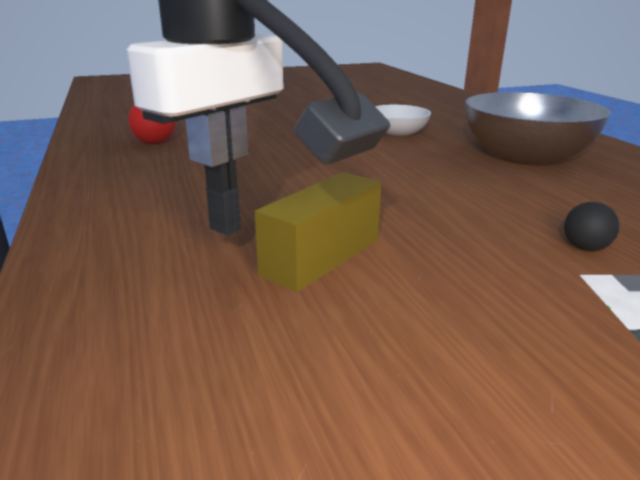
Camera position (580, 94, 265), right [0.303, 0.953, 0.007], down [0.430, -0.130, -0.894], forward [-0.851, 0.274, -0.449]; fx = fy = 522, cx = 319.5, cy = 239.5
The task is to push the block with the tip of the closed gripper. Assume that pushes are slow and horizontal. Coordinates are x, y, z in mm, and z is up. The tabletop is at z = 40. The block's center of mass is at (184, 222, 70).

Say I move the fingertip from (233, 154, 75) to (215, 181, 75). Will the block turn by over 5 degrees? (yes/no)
no
